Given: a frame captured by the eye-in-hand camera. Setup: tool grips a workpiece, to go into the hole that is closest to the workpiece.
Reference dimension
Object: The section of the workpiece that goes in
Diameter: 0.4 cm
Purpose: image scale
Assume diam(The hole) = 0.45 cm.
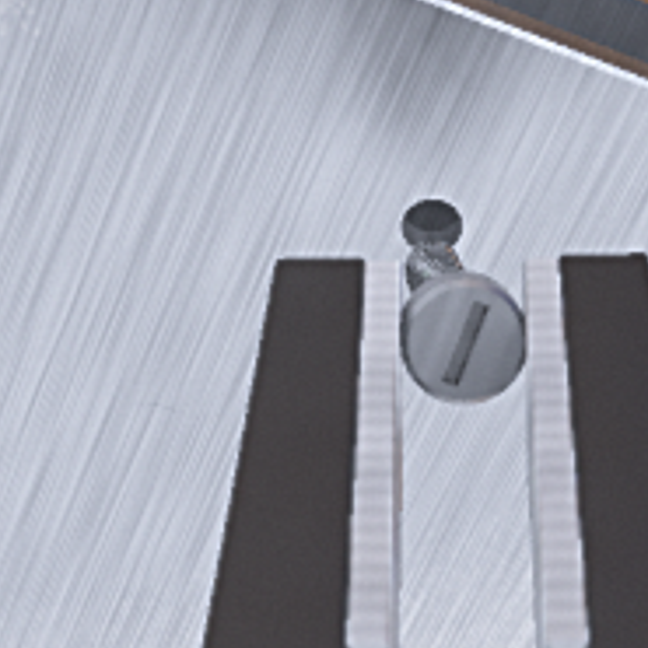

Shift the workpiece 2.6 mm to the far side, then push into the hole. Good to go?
Not yet. Tilt the workpiece's tail end 4.4° left and 19.0° to the far side, pivoting on its tip. Then make that move, and push it straight in.
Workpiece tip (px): (432, 268)
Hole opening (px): (432, 226)
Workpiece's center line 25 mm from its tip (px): (465, 343)
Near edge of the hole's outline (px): (431, 198)
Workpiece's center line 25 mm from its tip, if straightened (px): (435, 472)
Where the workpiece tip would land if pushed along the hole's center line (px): (431, 195)
